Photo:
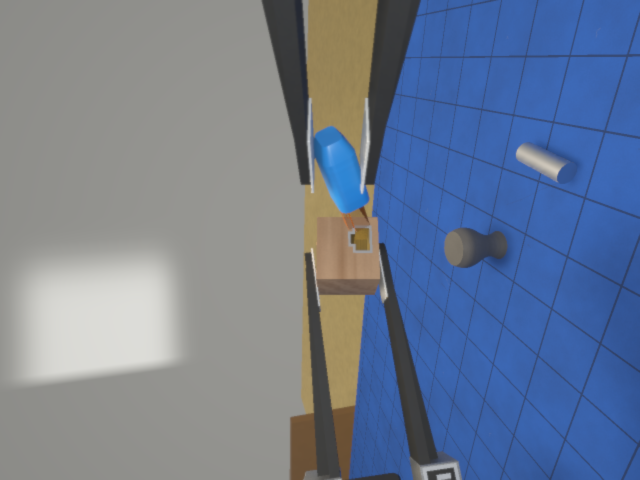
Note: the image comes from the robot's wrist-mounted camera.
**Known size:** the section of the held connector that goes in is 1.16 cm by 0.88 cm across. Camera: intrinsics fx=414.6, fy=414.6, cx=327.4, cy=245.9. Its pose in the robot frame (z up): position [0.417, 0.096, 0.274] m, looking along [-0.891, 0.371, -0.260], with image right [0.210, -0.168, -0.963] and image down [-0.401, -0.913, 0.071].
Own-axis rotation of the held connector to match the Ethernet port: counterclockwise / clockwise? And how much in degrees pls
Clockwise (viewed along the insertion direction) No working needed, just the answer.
Clockwise, 25°
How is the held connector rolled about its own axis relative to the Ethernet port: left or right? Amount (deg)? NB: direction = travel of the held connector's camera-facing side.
Right, 25°
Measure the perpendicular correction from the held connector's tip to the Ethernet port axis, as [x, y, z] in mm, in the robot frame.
[0.8, 0.8, -3.6]
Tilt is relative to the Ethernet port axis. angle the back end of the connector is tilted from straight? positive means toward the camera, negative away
-15°
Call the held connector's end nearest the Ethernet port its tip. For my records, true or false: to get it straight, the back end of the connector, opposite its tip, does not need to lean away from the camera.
True
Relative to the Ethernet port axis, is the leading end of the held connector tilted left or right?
Right
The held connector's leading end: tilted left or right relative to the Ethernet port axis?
Right
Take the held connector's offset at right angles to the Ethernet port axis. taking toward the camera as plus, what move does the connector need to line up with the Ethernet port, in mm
-1.9 mm
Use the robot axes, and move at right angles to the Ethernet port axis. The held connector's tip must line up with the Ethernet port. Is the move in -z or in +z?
-z
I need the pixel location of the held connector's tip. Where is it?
(358, 221)
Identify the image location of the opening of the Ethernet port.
(362, 239)
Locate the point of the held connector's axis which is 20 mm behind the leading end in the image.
(346, 188)
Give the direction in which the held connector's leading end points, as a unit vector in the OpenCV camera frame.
[0.29, 0.62, 0.73]
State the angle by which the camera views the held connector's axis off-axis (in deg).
45°
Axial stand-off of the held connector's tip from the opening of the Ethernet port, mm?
23.4 mm
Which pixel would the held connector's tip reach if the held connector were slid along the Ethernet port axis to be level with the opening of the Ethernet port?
(355, 241)
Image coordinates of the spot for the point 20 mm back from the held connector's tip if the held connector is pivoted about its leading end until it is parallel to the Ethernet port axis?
(361, 199)
